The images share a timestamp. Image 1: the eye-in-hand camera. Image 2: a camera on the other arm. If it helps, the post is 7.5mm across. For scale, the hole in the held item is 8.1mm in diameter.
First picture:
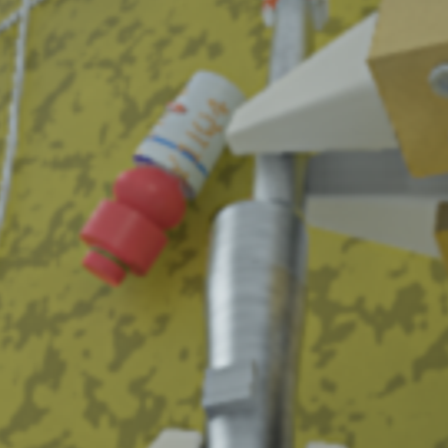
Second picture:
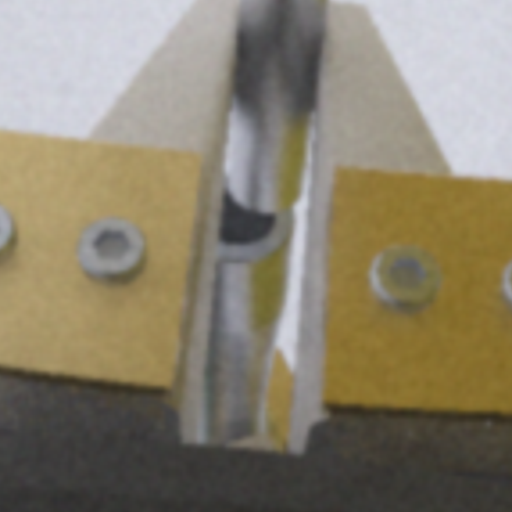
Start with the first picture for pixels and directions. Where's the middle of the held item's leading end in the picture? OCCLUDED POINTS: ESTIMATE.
[259, 238]
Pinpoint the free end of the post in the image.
[277, 222]
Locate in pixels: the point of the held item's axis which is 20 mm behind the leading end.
[253, 348]
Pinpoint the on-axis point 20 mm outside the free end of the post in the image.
[268, 324]
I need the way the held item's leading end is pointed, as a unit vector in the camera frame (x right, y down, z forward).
[0.04, -0.72, 0.69]
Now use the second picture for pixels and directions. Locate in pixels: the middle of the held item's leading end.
[237, 215]
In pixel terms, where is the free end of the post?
[266, 183]
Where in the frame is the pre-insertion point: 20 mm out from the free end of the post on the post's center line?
[255, 302]
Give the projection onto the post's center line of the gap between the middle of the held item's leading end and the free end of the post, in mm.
6
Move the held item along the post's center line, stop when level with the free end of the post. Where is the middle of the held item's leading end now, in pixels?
[239, 173]
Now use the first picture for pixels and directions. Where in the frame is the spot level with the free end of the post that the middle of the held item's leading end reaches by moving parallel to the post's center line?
[262, 208]
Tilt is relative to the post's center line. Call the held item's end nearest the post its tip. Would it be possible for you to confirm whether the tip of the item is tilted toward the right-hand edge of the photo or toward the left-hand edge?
It is tilted toward the left-hand edge.
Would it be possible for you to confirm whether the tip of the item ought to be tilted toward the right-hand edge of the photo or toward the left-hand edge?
It ought to be tilted toward the right-hand edge.
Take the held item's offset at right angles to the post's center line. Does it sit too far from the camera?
No.
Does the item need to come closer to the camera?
No.
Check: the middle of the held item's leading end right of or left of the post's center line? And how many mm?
2 mm left
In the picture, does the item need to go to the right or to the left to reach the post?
It needs to go to the right.
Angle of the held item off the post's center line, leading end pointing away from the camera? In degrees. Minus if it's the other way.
0
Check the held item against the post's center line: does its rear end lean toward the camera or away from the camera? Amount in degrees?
0°
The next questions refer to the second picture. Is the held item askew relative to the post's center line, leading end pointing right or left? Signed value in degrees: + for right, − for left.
-1
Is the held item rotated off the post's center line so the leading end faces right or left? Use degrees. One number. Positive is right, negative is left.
-1
